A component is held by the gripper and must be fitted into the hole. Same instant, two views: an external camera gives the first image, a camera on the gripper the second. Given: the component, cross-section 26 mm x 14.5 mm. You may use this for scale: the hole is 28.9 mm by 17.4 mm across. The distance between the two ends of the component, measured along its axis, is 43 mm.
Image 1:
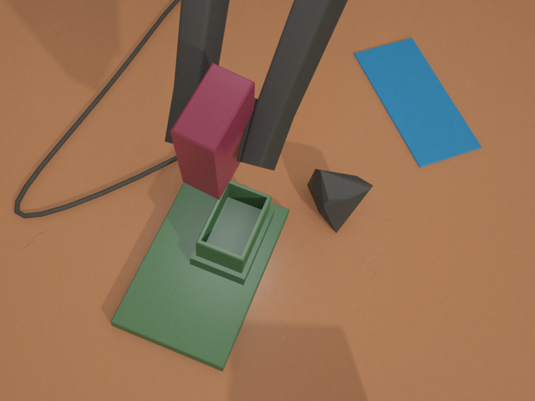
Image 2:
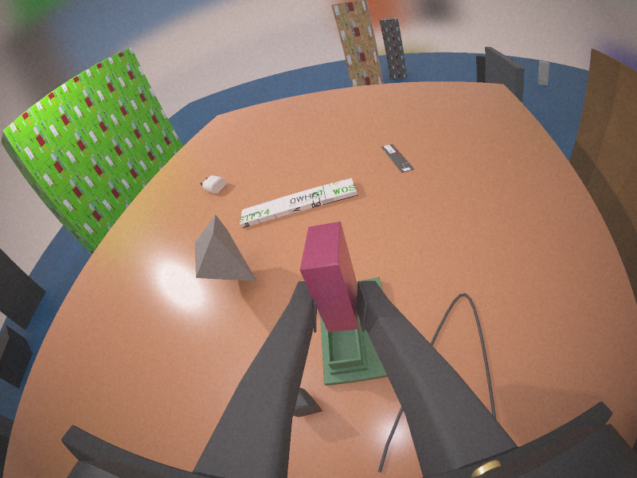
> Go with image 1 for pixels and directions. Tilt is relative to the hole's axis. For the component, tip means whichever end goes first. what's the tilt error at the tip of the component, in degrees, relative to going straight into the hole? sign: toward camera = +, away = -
-9.4°
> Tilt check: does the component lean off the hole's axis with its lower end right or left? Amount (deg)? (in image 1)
2.8 deg right
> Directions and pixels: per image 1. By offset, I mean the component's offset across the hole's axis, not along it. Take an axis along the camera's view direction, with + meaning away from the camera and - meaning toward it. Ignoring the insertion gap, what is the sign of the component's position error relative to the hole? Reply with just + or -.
+
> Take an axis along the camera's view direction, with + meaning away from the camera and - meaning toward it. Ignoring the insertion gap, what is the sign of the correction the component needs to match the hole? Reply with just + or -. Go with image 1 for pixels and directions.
-
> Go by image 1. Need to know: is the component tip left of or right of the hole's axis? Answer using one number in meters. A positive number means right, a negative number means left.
-0.0076
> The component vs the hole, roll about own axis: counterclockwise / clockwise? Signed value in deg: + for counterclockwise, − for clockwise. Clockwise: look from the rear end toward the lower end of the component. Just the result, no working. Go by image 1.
-5.2
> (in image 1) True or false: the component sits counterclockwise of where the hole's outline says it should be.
False.
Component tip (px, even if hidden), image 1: (218, 161)
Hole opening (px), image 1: (234, 218)
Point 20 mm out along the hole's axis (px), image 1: (237, 195)
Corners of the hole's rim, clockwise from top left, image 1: (228, 182), (267, 197), (241, 256), (201, 240)
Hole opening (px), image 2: (342, 338)
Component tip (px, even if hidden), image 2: (344, 309)
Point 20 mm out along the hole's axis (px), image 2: (335, 325)
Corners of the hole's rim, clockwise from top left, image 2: (326, 319), (353, 315), (358, 357), (329, 361)
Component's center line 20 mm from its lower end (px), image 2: (335, 282)
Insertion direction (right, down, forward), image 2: [0.25, 0.65, 0.71]
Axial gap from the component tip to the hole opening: 0.0388 m
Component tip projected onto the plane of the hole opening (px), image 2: (355, 336)
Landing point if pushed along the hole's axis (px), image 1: (216, 210)
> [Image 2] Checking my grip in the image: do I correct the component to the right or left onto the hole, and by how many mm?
Left, 7.7 mm
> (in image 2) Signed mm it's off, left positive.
-7.7 mm
